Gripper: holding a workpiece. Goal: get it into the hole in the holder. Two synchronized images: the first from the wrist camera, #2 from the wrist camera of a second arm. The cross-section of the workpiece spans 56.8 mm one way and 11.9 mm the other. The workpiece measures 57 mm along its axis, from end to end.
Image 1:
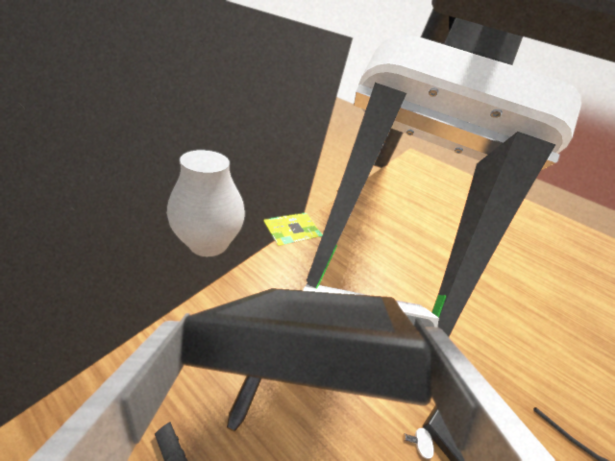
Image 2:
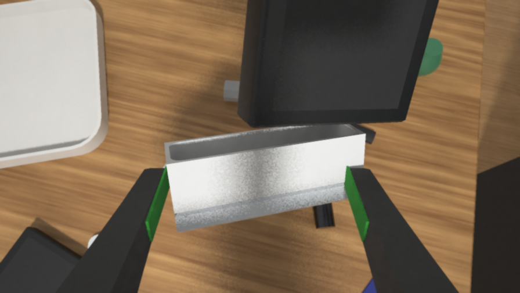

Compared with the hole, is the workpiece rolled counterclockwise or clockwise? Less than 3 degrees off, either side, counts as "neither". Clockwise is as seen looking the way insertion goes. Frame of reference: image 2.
counterclockwise

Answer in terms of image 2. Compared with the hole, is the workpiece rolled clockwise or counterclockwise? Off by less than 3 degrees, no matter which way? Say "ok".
counterclockwise

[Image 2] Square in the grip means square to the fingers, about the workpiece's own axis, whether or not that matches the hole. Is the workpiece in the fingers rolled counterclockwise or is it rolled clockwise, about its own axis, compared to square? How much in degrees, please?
clockwise, 1 degree

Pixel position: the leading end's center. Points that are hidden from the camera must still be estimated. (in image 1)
(328, 305)

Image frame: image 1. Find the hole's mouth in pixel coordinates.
(365, 323)

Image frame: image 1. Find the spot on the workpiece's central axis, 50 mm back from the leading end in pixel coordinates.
(298, 344)

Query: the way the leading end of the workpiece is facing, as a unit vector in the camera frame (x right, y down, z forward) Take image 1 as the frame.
[0.23, 0.13, 0.96]

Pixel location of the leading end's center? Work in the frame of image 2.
(326, 119)

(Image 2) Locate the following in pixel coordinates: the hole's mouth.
(264, 138)

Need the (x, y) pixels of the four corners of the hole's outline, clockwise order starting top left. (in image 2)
(168, 143), (337, 119), (359, 133), (170, 162)

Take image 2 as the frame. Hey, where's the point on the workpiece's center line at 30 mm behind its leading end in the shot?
(345, 18)

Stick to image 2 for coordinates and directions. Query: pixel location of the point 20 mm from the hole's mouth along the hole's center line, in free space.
(261, 76)

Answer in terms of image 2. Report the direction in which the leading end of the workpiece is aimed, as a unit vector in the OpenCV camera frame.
[-0.11, 0.92, 0.38]

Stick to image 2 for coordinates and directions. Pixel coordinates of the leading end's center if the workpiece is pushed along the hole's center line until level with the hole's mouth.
(325, 136)

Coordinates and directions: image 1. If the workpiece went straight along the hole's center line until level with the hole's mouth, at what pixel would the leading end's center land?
(328, 302)

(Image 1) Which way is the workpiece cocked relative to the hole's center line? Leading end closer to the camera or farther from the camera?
farther

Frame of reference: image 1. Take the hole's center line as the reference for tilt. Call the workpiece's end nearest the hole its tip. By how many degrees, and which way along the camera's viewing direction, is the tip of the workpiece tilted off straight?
6° away from the camera
